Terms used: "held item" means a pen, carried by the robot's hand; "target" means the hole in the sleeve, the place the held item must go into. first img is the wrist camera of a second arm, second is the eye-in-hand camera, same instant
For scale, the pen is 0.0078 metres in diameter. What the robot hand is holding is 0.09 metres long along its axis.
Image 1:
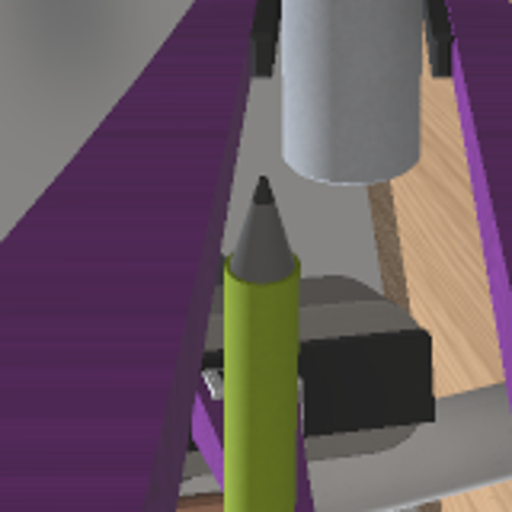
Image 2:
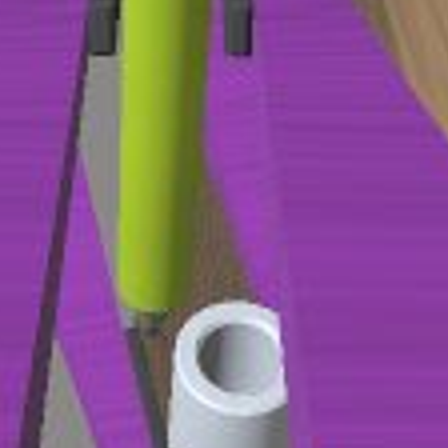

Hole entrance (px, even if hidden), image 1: [351, 156]
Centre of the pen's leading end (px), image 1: [263, 177]
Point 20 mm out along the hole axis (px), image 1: [351, 328]
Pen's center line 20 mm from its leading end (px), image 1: [261, 346]
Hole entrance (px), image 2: [241, 354]
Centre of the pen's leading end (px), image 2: [151, 334]
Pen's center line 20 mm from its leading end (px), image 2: [157, 222]
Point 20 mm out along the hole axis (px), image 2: [255, 231]
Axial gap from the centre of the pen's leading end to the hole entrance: 0.4 mm
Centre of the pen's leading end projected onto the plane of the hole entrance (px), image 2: [151, 336]
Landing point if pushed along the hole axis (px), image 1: [263, 173]
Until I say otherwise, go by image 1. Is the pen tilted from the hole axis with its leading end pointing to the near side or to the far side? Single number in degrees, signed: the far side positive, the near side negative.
-4
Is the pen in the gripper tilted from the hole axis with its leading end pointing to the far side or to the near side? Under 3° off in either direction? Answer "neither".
Near side
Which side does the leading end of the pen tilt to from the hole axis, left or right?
Right
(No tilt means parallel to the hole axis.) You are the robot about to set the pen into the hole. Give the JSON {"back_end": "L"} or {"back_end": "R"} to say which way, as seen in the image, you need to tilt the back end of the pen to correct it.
{"back_end": "R"}
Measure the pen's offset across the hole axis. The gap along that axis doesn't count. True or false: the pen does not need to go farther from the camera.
False
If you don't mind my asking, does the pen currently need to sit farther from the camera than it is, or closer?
farther
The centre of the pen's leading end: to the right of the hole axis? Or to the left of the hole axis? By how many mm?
9.1 mm left
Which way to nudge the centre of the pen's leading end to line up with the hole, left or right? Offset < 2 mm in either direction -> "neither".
Right
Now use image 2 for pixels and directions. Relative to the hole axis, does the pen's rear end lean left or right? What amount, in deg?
0°
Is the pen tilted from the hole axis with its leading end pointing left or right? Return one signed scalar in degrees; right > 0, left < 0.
0
